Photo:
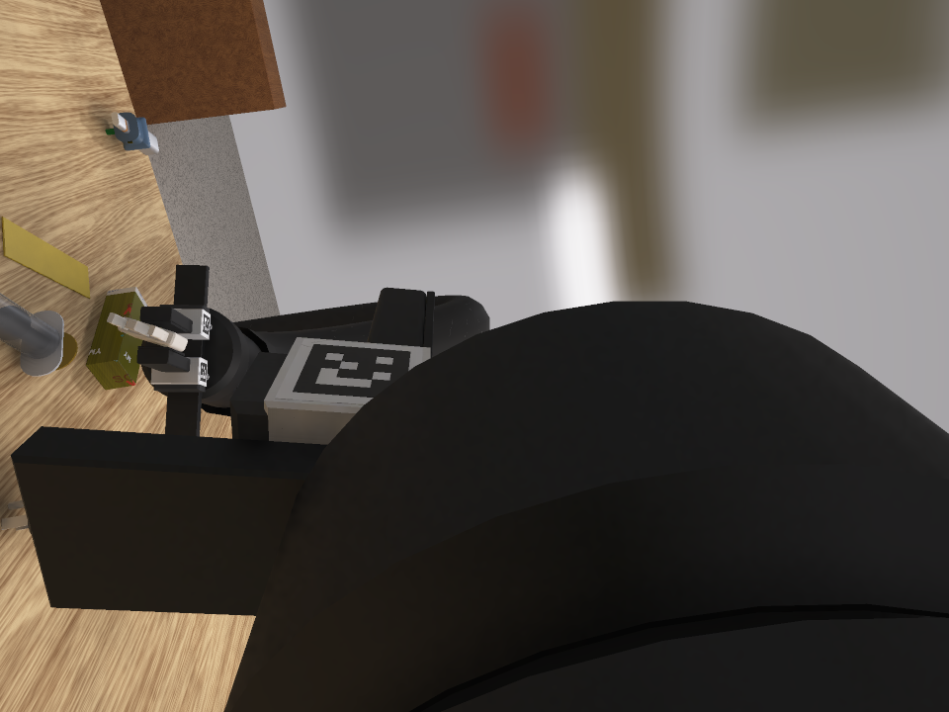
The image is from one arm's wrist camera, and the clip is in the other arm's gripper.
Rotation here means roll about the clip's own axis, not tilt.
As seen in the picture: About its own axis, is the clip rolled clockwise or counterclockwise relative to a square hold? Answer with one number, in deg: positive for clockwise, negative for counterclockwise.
17
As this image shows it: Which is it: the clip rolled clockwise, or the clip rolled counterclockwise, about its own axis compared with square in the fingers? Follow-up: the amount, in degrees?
17 degrees clockwise
